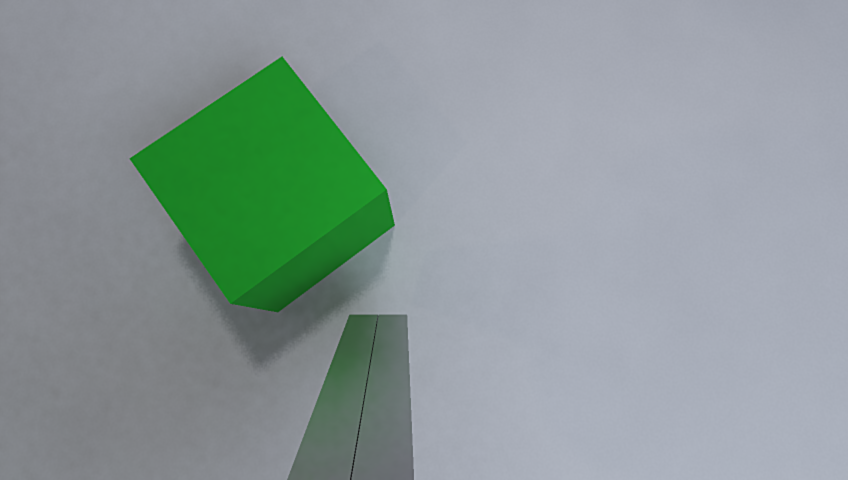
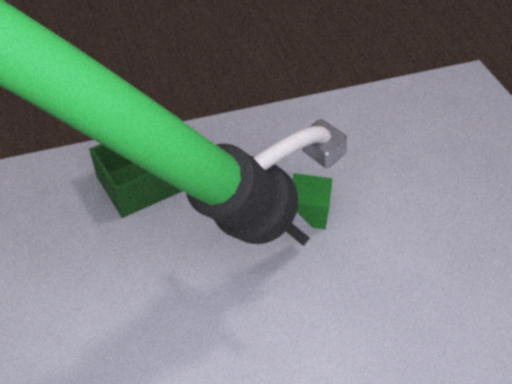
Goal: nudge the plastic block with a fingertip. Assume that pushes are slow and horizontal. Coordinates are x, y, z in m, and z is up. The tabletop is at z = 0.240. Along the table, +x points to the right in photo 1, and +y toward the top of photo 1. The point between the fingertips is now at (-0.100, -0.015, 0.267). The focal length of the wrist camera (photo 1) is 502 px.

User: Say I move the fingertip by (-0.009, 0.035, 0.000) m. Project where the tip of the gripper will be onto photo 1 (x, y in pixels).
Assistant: (348, 195)

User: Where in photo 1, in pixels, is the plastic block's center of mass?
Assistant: (279, 196)

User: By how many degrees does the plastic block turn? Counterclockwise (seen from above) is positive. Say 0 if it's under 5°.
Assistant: 23
